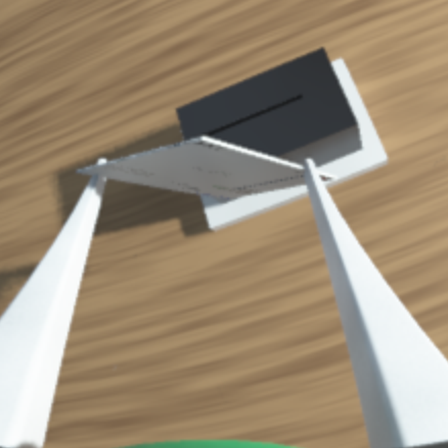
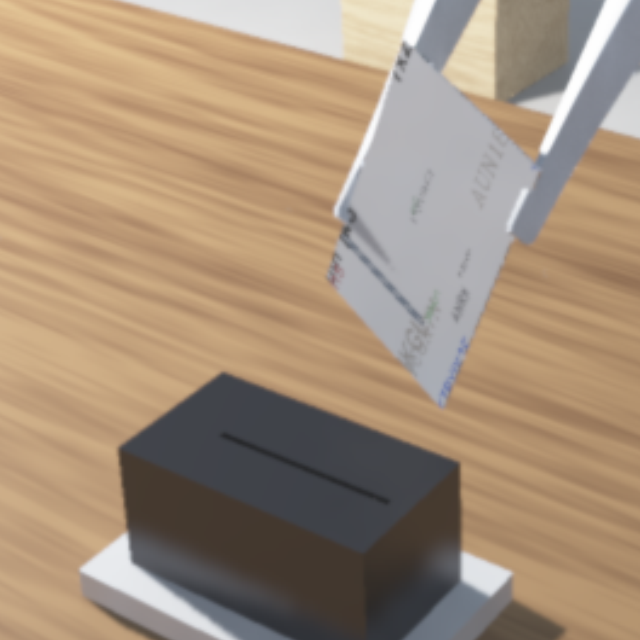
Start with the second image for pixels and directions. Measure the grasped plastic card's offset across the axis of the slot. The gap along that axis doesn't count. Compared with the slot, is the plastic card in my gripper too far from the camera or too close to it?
It's too far from the camera.
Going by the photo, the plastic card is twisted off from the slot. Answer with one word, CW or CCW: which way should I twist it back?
CCW
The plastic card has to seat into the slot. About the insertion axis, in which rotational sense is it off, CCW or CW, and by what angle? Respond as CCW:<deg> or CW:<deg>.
CW:16
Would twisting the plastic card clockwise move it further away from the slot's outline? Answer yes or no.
Yes
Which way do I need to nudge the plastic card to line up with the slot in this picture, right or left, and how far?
Left, 23.1 mm
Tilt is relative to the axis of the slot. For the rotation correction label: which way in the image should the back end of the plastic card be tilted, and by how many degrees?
Left, 15°
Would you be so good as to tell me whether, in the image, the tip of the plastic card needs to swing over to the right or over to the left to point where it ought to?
It needs to swing 15° over to the right.
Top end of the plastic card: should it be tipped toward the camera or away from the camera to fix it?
away
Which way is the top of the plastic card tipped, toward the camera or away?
toward
